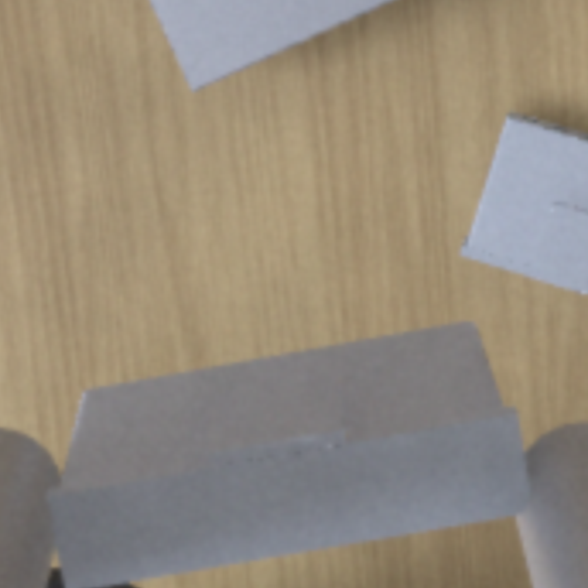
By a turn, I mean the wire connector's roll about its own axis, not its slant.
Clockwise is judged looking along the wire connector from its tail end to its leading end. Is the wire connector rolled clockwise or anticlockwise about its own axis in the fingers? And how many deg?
anticlockwise, 10 deg
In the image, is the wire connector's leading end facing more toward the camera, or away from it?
away
